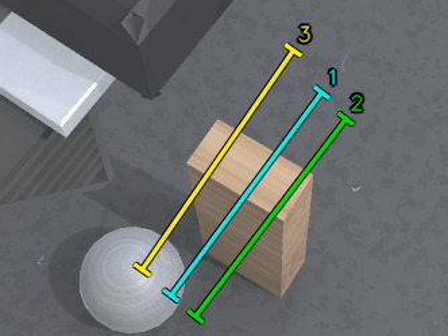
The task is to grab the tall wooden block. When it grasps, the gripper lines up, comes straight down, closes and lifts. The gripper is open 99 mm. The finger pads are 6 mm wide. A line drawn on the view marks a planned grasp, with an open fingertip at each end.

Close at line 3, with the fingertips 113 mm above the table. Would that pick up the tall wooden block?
No
